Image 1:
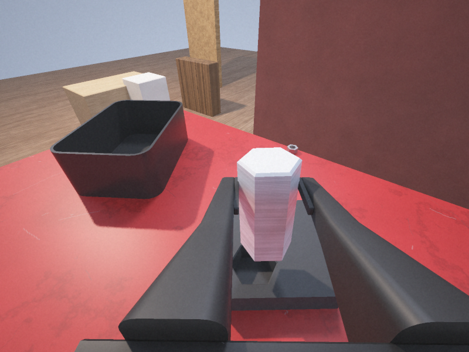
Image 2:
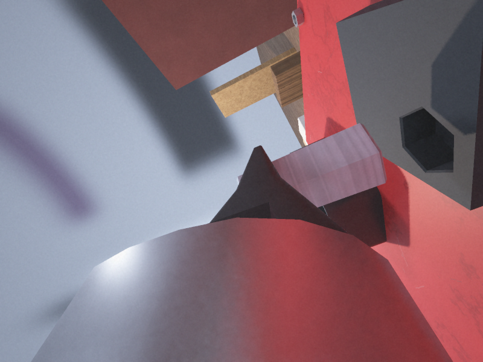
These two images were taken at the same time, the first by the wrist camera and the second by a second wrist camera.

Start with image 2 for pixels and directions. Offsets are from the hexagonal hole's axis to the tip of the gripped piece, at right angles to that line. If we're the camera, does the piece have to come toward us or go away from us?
away from us

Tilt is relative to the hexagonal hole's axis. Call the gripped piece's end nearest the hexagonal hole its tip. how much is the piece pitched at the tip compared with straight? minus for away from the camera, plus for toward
+6°

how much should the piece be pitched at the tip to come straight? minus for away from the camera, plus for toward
-6°

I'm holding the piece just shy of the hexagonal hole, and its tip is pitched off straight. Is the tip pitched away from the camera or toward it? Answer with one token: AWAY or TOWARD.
TOWARD

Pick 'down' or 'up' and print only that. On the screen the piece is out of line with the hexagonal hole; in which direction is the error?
up

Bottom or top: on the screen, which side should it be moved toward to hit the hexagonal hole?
bottom
